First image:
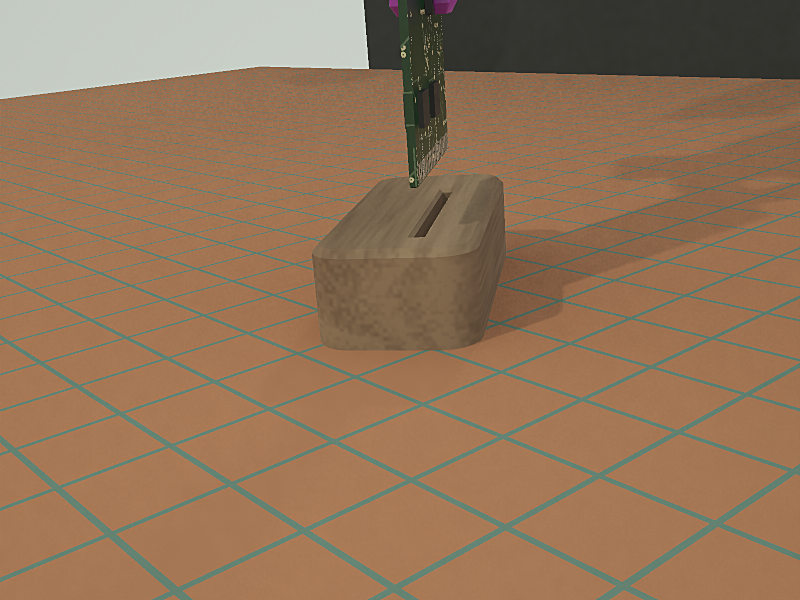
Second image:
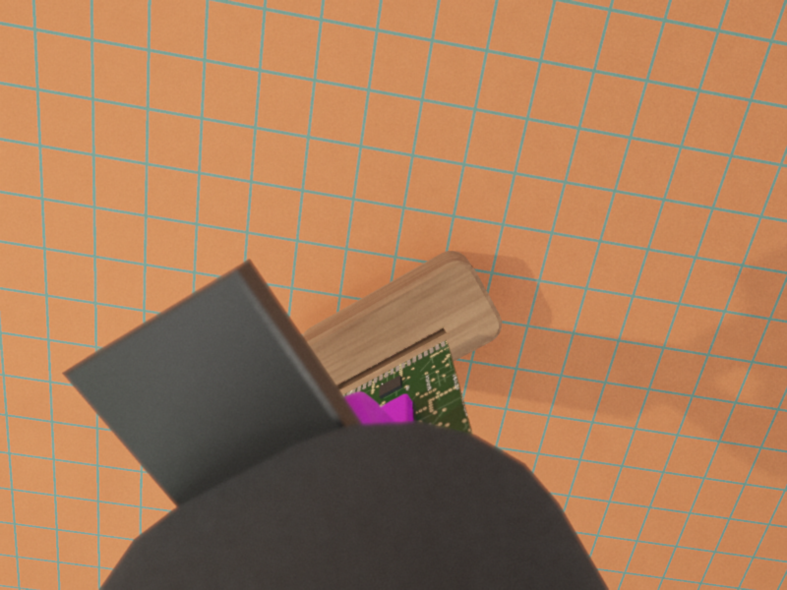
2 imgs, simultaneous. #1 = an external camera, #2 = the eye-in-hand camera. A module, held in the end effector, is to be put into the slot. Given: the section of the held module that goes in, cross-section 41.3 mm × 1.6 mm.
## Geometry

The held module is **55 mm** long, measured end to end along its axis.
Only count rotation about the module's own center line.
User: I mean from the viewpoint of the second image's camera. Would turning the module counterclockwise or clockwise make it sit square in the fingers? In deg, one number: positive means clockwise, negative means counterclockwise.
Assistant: 0
